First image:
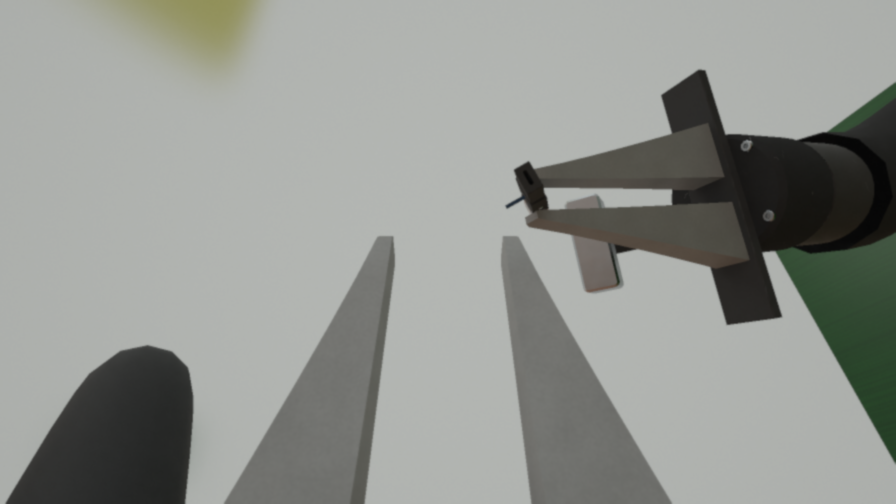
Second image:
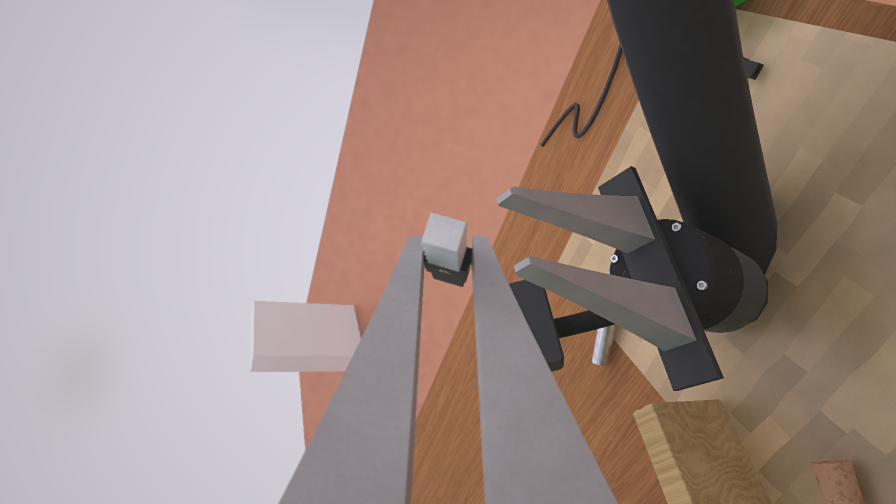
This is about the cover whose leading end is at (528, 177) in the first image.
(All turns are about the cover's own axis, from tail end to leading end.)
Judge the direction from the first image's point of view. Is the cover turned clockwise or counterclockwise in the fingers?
Counterclockwise
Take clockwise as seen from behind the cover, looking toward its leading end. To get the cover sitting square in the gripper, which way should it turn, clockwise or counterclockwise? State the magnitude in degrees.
Counterclockwise, 17°
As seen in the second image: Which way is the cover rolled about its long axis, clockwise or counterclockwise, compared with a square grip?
Clockwise
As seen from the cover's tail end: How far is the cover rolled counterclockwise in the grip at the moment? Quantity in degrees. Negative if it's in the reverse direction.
-17
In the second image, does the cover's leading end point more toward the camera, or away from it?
Away
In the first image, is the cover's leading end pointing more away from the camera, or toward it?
Toward
